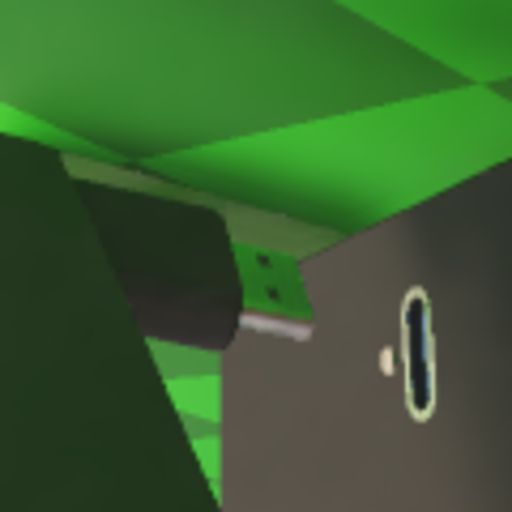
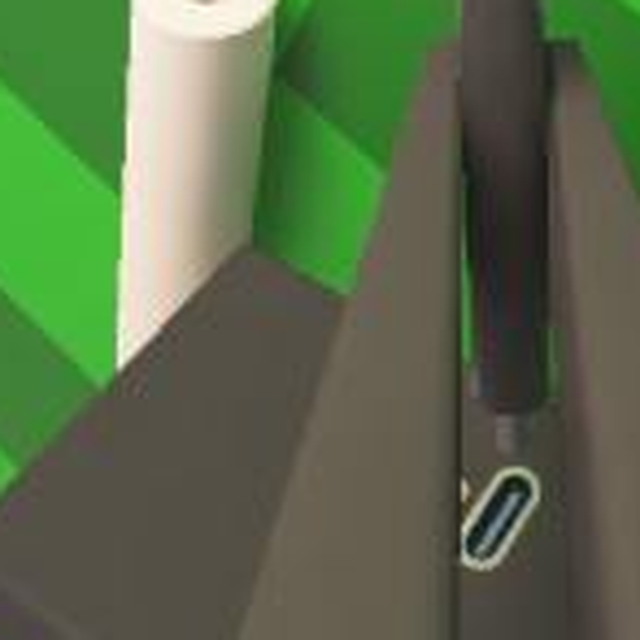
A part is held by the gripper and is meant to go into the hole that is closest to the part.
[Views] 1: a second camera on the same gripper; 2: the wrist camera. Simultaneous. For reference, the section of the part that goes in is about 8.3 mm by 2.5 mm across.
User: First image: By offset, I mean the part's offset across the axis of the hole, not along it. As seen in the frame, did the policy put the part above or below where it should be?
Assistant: Above
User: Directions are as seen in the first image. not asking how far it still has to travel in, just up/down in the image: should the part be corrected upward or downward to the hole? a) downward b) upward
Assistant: a
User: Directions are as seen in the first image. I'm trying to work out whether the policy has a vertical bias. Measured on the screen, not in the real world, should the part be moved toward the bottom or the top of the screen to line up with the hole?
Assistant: Bottom
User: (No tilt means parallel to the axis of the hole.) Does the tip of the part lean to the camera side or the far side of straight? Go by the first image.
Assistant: It leans to the camera side, by 2°.
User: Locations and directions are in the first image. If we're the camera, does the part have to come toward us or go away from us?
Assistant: toward us
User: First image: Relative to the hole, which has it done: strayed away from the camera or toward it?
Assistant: away
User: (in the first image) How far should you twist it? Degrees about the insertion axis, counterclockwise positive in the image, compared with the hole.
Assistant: -33
